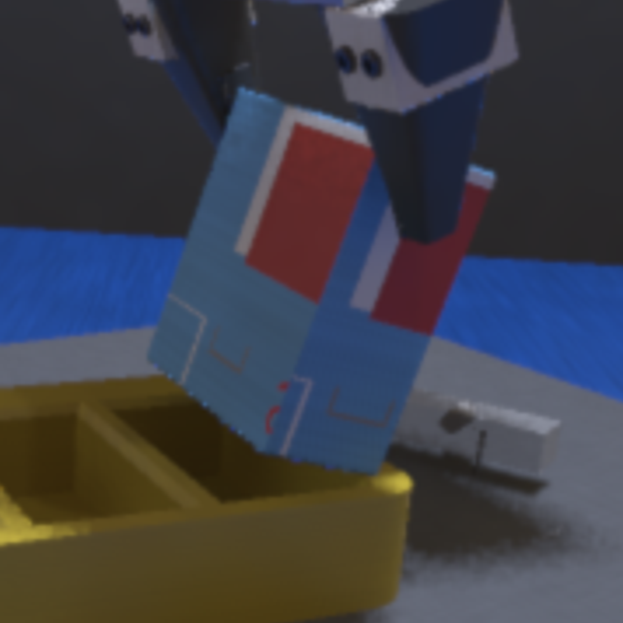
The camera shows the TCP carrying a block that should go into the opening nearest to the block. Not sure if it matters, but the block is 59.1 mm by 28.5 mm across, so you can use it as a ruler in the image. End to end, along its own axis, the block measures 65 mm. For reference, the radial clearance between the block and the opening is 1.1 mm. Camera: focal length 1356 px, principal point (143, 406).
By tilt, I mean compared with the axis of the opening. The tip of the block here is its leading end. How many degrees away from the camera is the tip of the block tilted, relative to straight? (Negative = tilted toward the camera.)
-6°
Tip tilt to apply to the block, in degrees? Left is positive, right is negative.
-15°
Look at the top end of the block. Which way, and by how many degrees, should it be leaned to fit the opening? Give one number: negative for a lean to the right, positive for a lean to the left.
+15°
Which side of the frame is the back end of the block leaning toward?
Right
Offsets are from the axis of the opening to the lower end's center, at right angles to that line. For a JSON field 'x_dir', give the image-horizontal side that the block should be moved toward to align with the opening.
left
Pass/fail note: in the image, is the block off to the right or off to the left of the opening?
Off to the right
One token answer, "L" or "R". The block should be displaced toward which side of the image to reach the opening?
L
